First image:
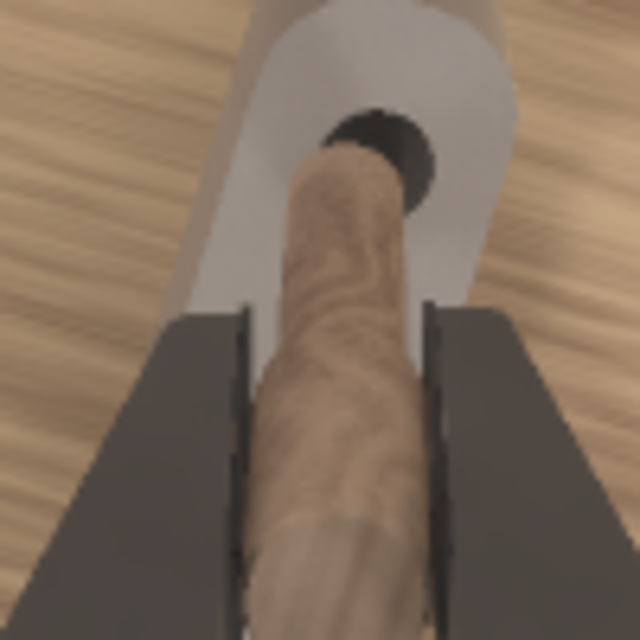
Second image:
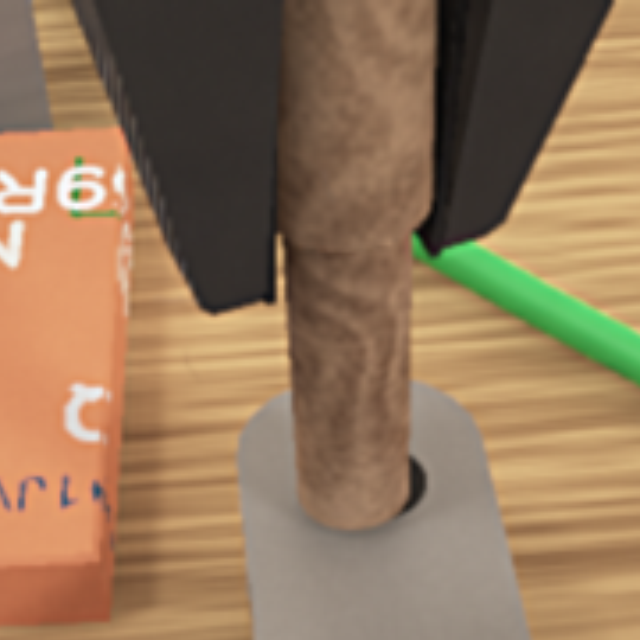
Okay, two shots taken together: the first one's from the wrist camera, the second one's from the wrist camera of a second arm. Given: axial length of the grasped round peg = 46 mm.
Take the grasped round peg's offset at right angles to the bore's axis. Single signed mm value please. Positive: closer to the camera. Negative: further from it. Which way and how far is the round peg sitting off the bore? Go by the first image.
-1.8

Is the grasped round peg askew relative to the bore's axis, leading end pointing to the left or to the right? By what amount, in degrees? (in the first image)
1 deg right
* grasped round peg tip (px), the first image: (345, 200)
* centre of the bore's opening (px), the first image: (375, 167)
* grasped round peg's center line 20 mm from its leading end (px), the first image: (341, 348)
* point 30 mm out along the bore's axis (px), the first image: (382, 390)
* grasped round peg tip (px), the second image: (353, 489)
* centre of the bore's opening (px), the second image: (371, 482)
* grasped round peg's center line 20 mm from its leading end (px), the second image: (347, 283)
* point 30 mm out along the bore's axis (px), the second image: (372, 152)
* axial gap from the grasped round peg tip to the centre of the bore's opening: 1.6 mm
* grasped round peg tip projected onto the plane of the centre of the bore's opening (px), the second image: (353, 504)
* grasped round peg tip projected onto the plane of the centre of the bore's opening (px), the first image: (345, 190)

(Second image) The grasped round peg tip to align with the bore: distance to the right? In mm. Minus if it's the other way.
1.5
